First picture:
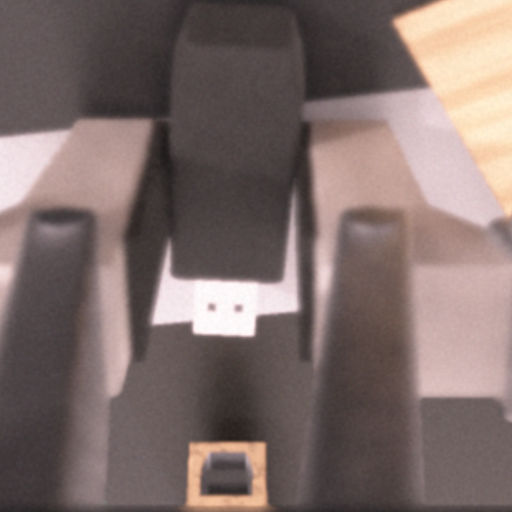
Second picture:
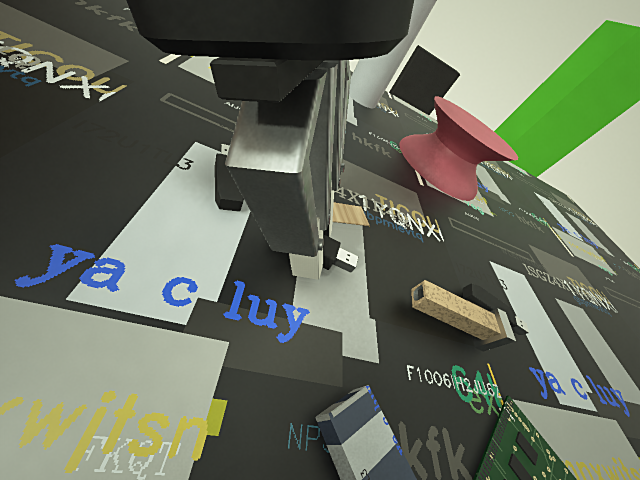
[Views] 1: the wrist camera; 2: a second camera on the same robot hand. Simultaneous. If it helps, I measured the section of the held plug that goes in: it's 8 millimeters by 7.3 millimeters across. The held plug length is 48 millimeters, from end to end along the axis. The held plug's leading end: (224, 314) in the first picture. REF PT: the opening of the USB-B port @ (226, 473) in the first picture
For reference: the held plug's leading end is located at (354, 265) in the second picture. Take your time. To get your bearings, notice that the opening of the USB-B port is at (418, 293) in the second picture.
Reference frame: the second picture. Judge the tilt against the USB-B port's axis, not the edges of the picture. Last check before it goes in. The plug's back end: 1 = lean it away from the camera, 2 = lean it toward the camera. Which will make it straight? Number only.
2
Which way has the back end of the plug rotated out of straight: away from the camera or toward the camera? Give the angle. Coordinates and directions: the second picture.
Away from the camera, 6°
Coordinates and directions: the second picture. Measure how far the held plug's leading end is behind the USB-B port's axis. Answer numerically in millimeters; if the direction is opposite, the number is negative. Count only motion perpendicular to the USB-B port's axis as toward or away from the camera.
3
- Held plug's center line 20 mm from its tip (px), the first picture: (230, 210)
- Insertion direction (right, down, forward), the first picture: [0.00, 0.67, 0.74]
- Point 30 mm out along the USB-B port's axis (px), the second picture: (373, 271)
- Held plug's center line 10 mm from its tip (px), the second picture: (338, 257)
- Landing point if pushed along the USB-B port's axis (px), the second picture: (414, 294)
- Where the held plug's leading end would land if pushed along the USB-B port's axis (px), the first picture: (233, 457)
